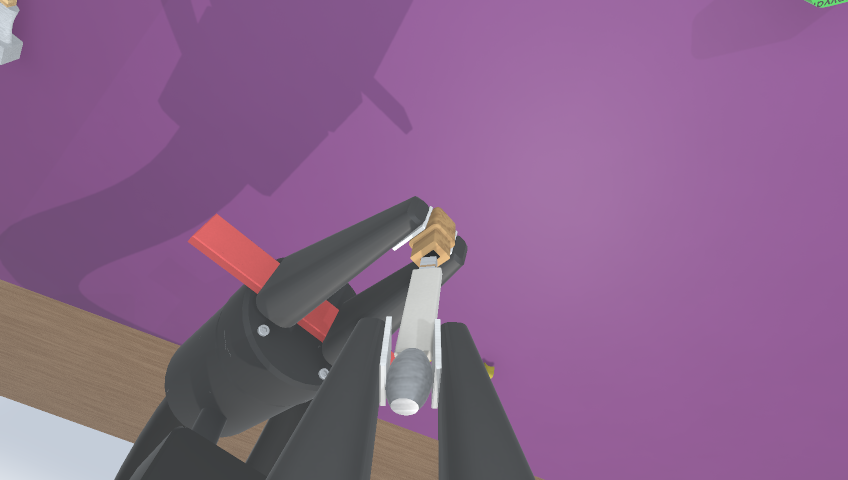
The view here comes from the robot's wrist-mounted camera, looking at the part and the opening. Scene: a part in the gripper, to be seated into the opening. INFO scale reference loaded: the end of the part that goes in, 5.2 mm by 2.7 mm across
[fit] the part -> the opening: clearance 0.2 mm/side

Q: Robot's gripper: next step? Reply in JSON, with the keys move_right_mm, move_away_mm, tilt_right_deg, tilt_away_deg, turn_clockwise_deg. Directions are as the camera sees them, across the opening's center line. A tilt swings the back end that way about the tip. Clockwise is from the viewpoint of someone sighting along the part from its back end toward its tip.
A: {"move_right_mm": 0.1, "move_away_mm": 0.0, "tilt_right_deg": 1, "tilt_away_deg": 0, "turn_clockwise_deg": -31}
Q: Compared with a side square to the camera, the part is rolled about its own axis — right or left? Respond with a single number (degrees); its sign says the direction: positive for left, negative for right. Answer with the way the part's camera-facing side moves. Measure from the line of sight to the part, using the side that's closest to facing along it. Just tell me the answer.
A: 17.4
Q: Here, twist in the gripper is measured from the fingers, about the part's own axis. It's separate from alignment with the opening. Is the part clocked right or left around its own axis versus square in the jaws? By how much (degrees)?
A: left, 12.8 degrees
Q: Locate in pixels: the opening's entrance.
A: (430, 257)
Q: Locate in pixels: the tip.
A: (429, 260)
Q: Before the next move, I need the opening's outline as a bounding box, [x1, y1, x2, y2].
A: [420, 250, 439, 265]
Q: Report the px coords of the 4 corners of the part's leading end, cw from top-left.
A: (421, 257), (436, 255), (437, 262), (422, 264)
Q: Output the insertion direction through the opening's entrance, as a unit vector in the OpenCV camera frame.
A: [0.08, -0.52, 0.85]
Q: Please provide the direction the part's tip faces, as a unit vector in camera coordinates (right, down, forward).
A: [0.11, -0.51, 0.85]
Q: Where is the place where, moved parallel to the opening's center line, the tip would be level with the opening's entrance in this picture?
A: (429, 257)
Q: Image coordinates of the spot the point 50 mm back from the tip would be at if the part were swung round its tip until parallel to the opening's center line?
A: (415, 372)
